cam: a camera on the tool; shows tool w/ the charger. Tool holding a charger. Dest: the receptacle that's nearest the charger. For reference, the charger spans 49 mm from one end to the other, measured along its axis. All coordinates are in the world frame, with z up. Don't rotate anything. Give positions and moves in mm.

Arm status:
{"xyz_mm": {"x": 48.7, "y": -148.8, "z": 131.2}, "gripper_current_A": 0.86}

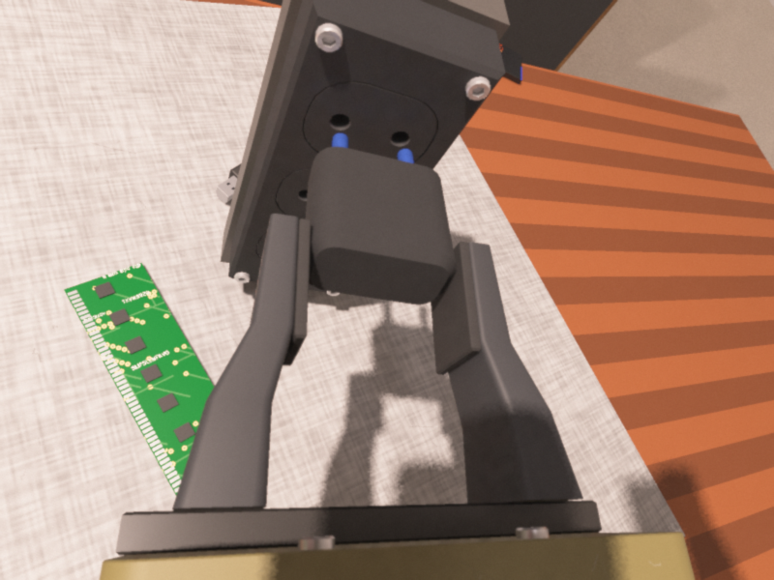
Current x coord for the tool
48.7
